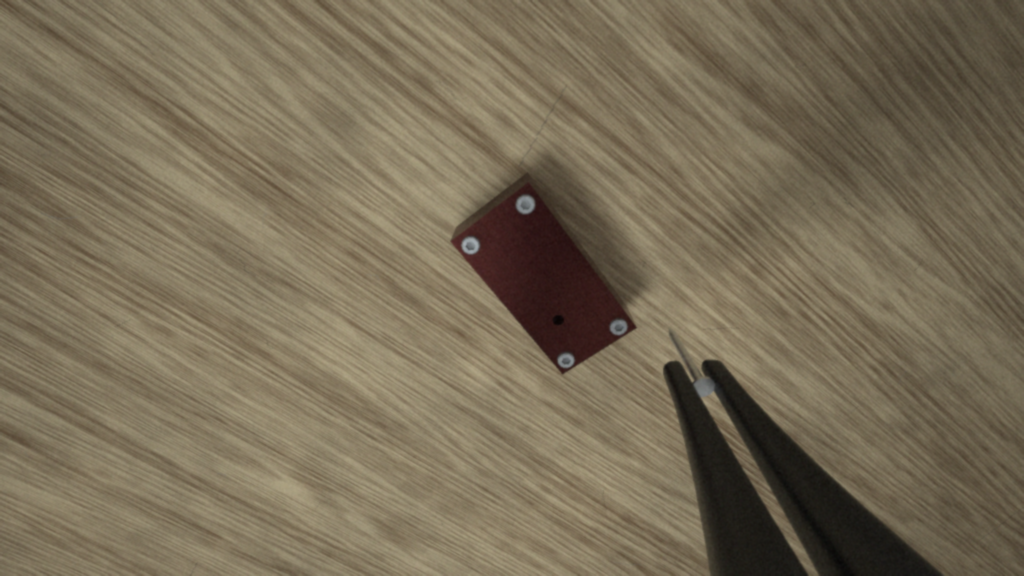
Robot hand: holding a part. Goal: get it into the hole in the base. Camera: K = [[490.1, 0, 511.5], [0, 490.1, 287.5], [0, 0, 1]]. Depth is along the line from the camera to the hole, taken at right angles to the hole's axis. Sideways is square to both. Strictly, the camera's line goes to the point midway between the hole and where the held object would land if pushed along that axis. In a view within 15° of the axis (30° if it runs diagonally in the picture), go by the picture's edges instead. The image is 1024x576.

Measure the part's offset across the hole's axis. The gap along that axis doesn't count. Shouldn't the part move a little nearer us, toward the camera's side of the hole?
Yes

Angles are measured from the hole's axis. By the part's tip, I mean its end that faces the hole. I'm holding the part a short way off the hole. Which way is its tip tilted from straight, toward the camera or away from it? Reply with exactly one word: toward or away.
toward

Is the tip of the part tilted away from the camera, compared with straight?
No

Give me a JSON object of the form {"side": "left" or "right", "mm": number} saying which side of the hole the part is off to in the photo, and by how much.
{"side": "right", "mm": 38}

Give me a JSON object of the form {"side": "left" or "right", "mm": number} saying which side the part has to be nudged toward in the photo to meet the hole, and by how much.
{"side": "left", "mm": 38}
